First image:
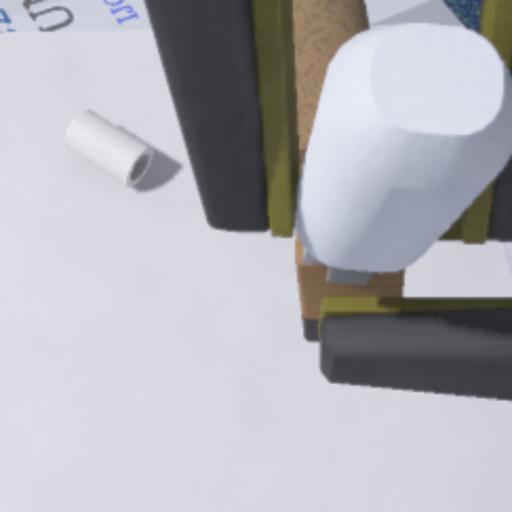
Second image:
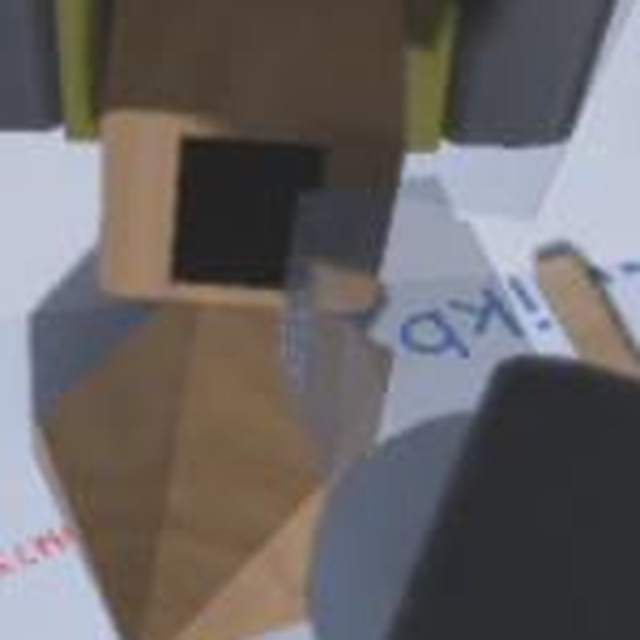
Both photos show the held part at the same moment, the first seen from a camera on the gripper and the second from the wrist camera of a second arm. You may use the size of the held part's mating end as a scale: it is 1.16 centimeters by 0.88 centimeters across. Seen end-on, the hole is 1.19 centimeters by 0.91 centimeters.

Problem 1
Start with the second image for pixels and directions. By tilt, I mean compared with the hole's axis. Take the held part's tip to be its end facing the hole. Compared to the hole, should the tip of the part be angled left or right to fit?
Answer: Right.
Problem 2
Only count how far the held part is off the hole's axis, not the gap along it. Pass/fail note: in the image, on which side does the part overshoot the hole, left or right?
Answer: Right
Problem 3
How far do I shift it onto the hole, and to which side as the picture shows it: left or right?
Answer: 5.1 mm to the left
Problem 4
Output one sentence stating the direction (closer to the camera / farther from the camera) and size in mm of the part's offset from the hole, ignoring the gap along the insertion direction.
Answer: The part is 0.6 mm farther from the camera.
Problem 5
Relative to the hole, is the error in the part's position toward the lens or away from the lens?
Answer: Away from the lens
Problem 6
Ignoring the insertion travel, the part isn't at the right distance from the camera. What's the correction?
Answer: Bring it closer to the camera.
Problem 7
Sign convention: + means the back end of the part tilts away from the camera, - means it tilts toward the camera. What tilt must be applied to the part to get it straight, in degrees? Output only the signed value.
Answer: +7
